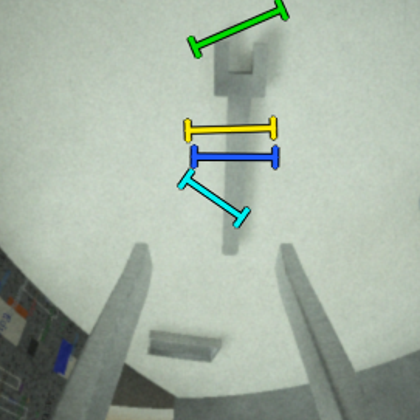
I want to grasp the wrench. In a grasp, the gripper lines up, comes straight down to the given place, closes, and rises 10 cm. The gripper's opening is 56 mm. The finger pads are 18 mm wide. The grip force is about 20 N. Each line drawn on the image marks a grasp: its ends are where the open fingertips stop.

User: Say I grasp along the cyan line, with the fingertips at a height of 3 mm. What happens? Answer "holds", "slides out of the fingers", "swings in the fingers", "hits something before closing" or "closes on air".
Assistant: hits something before closing
